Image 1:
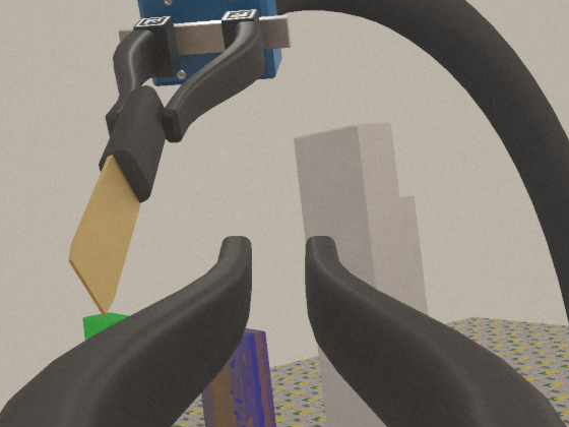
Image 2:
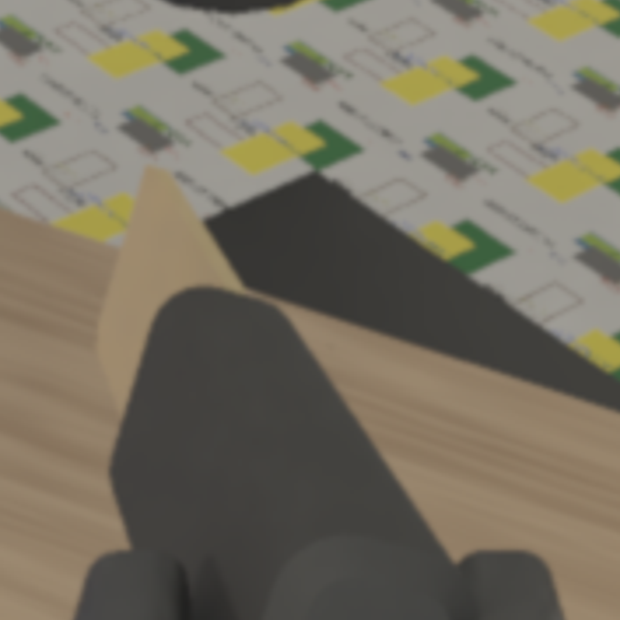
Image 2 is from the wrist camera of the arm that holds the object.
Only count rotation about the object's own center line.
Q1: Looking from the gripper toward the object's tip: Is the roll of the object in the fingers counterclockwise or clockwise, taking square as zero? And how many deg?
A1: clockwise, 17 degrees
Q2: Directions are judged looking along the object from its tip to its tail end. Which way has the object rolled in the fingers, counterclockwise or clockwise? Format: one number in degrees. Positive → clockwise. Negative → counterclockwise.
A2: -17
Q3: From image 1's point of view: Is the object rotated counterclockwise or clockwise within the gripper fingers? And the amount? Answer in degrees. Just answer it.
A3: counterclockwise, 17 degrees
